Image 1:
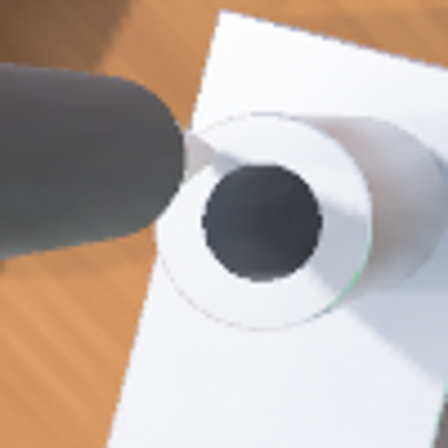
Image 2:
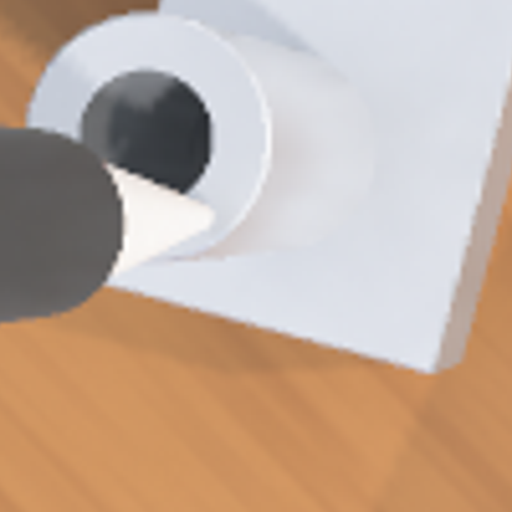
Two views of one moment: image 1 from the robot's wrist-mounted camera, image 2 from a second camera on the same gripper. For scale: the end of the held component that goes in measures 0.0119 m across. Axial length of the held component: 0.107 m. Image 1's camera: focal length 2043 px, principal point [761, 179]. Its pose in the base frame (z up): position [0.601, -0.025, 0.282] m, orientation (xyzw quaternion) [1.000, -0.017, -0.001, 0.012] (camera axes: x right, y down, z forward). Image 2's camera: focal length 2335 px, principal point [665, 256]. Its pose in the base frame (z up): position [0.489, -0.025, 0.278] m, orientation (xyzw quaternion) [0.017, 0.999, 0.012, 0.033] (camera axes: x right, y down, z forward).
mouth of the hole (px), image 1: [262, 222]
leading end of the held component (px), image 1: [203, 154]
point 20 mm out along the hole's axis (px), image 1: [209, 231]
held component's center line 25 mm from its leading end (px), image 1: [141, 156]
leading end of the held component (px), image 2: [200, 216]
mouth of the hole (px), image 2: [146, 138]
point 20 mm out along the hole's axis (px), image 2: [75, 132]
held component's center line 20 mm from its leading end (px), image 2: [121, 219]
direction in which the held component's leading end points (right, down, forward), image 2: [0.12, -0.03, 0.99]
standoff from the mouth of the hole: 2.0 mm
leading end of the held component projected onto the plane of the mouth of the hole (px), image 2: [205, 216]
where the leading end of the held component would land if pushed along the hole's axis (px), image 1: [209, 154]
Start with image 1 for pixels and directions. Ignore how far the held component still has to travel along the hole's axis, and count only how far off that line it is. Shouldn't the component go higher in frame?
No
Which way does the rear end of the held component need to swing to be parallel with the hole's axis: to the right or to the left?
left
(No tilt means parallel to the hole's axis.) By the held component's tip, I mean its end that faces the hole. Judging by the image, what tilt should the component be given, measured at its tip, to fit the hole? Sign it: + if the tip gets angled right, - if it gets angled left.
3°
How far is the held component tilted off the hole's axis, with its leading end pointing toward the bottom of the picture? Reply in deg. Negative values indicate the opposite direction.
0
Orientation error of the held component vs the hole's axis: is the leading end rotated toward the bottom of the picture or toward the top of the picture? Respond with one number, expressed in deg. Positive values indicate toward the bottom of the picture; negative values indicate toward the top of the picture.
0
